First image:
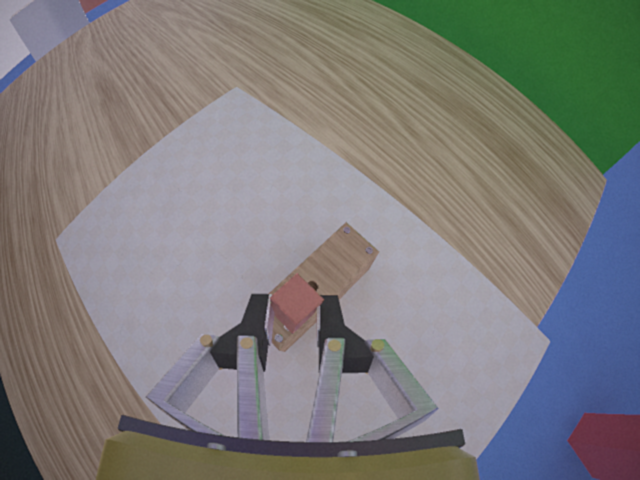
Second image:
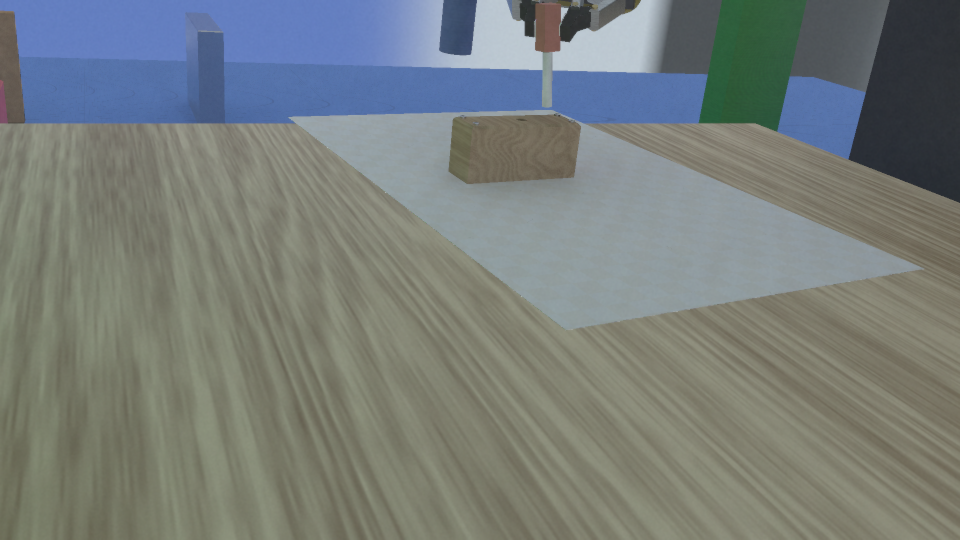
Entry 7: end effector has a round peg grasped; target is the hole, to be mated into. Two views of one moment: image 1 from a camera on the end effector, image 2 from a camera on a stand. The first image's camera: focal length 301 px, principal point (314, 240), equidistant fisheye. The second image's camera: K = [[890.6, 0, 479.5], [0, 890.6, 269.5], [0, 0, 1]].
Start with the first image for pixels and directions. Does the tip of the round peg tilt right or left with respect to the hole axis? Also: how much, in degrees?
Left, 6 degrees

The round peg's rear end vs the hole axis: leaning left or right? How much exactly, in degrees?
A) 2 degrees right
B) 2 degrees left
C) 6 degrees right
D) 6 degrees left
C

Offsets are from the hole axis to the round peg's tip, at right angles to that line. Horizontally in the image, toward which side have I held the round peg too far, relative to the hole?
The left.

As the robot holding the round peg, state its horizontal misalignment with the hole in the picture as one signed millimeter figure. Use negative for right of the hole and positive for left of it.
+13 mm

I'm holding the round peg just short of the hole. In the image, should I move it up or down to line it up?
up

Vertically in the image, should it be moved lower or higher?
Higher
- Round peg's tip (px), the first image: (289, 324)
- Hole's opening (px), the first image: (311, 286)
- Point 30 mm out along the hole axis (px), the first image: (311, 274)
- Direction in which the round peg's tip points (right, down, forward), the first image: [-0.11, 0.39, 0.91]
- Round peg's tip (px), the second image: (546, 106)
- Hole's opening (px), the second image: (521, 119)
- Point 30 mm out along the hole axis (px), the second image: (526, 79)
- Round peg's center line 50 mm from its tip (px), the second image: (547, 39)
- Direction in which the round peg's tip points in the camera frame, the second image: [0.01, 0.93, 0.36]
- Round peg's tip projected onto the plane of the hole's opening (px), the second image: (545, 116)
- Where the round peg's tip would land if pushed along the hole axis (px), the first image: (290, 325)
